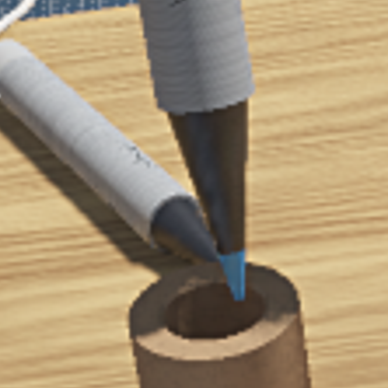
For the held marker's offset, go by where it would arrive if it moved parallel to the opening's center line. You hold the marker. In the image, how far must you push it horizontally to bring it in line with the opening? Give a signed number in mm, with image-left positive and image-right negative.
+4.6 mm

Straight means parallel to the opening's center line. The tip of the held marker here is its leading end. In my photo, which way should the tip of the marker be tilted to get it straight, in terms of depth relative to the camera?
Away from the camera

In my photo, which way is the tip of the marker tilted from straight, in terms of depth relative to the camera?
Toward the camera

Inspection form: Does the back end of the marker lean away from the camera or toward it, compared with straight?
The back end leans 13.3° away from the camera.
